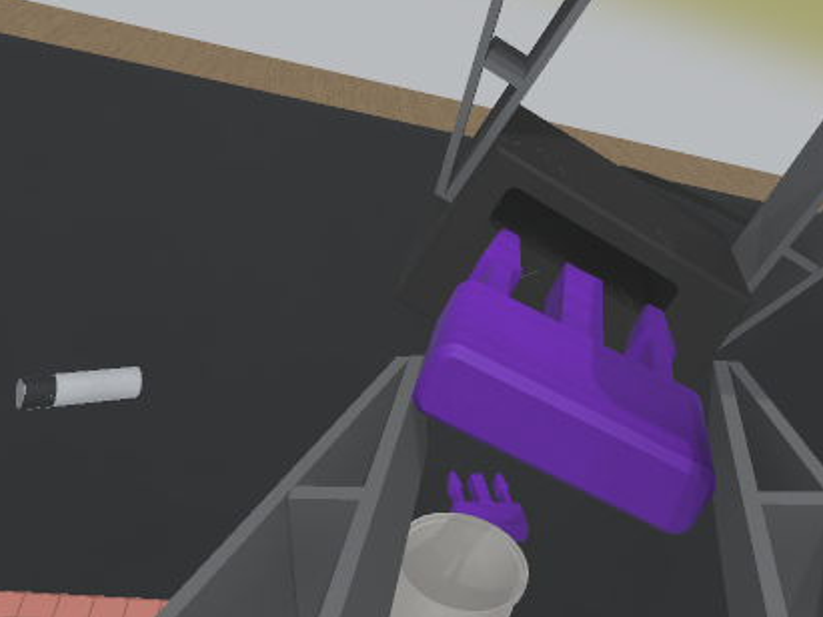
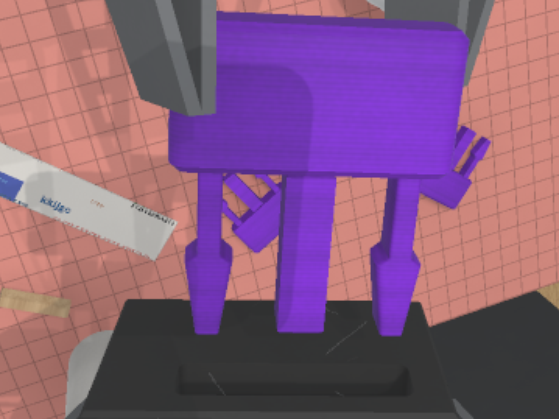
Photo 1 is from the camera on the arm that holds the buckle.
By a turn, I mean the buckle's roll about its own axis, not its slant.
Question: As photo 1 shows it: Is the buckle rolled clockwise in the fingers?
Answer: Yes
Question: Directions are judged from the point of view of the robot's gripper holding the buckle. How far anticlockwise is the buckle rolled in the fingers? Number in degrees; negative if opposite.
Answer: -28
